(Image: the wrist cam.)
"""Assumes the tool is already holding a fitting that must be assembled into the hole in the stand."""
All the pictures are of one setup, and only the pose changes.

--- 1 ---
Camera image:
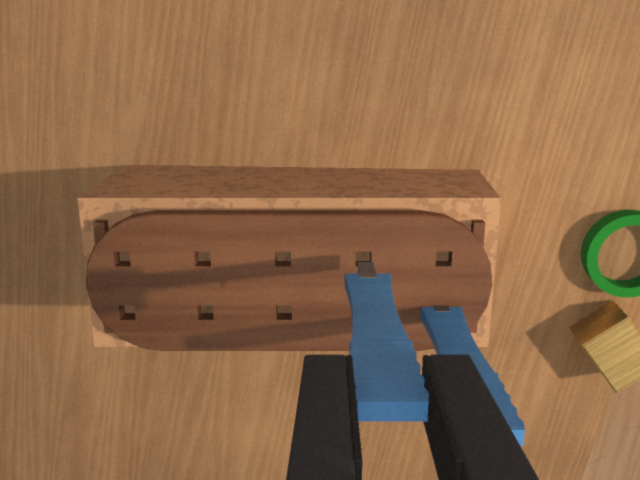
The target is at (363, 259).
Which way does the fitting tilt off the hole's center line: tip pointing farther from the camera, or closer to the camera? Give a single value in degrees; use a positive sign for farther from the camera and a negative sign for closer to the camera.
0
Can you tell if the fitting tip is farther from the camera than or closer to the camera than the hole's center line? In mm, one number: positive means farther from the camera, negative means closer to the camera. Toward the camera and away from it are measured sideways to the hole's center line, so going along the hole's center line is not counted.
0.0
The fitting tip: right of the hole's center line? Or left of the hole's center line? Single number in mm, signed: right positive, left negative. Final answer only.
0.0
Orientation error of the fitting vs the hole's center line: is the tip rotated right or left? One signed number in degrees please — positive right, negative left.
0
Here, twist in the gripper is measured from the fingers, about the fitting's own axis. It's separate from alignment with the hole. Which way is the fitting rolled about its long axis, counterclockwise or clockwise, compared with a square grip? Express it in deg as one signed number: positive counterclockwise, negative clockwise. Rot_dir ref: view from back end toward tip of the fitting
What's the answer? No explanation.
0
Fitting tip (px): (365, 269)
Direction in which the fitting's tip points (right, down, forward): [0.00, -0.30, 0.95]
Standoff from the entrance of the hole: 7.7 mm

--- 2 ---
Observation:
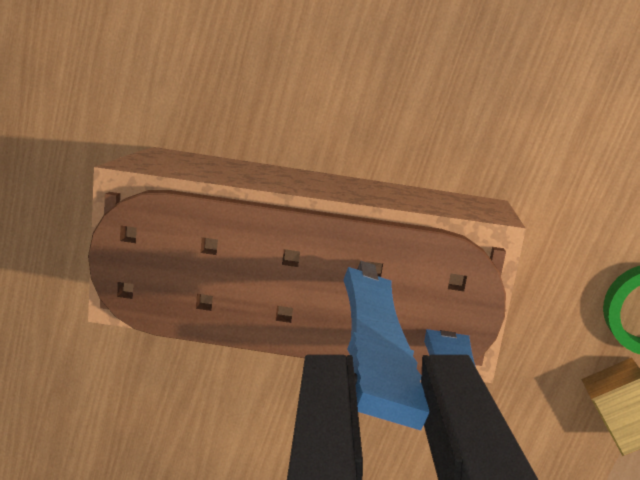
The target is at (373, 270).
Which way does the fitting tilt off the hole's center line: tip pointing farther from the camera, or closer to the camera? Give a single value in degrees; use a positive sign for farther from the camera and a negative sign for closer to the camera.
-3
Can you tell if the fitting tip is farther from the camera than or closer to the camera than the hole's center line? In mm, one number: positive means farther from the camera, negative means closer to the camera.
-0.3
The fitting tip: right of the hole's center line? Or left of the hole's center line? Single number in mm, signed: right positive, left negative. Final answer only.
-2.1
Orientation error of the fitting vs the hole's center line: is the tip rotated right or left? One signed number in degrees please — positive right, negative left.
-5
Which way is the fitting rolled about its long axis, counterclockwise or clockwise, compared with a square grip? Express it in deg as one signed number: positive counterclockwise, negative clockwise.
-19
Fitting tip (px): (365, 269)
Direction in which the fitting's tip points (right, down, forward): [0.00, -0.30, 0.95]
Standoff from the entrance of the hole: 0.4 mm

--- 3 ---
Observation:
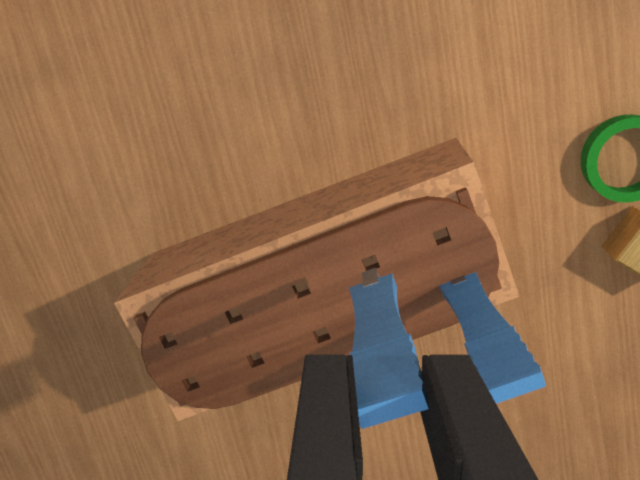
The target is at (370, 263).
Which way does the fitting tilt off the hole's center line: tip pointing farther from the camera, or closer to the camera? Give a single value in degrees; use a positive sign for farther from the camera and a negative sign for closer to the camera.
+2
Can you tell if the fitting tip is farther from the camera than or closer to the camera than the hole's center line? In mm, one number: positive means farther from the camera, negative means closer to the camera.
-3.4
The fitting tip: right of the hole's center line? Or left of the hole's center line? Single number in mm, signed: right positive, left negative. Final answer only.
-0.6
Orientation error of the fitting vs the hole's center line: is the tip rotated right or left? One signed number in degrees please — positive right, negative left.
+1
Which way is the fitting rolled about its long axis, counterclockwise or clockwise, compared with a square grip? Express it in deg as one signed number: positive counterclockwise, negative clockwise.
+20
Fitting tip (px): (371, 276)
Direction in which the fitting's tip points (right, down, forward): [0.03, -0.27, 0.96]
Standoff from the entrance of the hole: 19.1 mm

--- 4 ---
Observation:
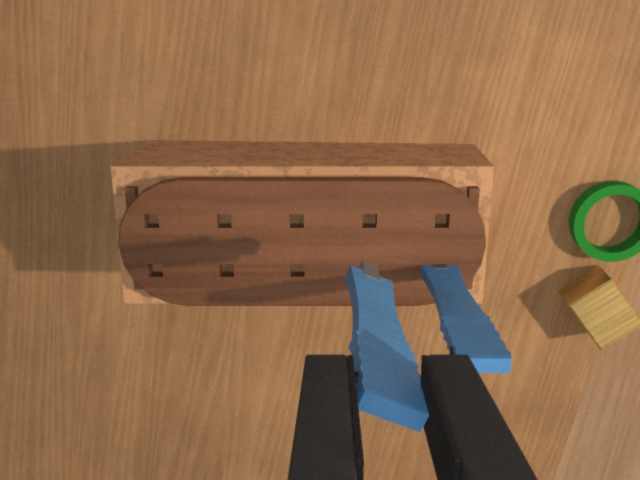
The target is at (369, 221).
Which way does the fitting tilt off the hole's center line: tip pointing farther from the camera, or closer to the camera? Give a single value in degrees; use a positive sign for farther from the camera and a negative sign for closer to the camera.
0
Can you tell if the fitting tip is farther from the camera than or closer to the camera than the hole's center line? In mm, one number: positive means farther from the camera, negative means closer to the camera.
+3.2
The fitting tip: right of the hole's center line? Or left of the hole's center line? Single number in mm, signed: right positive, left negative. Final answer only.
-3.5
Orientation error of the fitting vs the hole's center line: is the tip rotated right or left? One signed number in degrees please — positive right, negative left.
0
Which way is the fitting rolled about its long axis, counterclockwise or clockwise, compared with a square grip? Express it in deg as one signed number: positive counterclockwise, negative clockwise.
-22
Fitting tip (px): (366, 268)
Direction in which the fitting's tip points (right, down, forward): [0.00, -0.30, 0.95]
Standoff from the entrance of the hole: 28.7 mm

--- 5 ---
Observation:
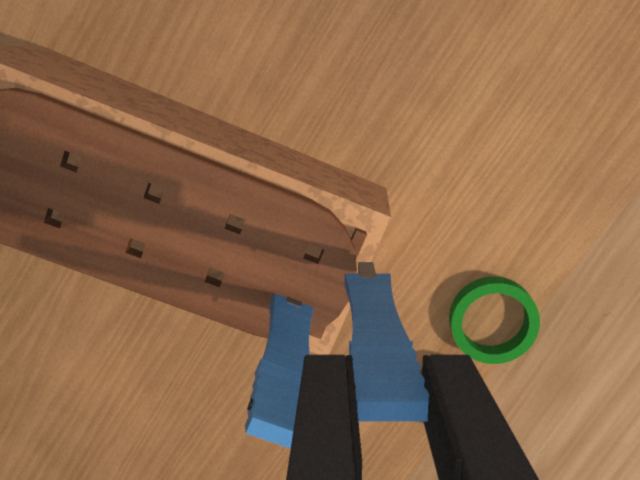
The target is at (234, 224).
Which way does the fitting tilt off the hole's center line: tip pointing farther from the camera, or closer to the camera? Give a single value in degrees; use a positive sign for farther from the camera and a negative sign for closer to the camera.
0
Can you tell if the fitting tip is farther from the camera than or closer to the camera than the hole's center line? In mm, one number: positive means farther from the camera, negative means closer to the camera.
+8.1
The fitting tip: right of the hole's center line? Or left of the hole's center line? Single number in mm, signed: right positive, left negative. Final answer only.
+33.4
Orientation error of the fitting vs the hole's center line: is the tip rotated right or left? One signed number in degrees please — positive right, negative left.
0
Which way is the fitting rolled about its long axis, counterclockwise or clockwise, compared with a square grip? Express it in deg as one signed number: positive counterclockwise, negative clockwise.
0
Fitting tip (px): (365, 269)
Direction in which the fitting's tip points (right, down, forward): [0.00, -0.30, 0.95]
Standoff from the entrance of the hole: 2.0 mm

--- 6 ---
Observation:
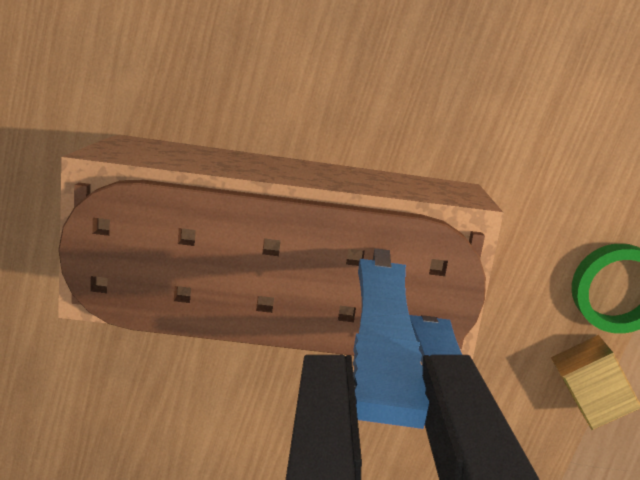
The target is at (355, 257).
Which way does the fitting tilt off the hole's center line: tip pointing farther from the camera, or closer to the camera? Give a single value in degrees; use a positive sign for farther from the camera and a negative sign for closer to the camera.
-4
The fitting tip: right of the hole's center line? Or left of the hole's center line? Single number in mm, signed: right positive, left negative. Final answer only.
+6.3
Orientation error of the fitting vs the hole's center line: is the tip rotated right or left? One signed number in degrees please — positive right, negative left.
+5
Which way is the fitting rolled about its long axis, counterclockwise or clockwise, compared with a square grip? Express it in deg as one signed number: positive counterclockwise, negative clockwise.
-7
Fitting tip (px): (380, 255)
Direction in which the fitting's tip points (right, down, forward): [0.06, -0.36, 0.93]
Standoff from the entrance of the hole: 0.4 mm
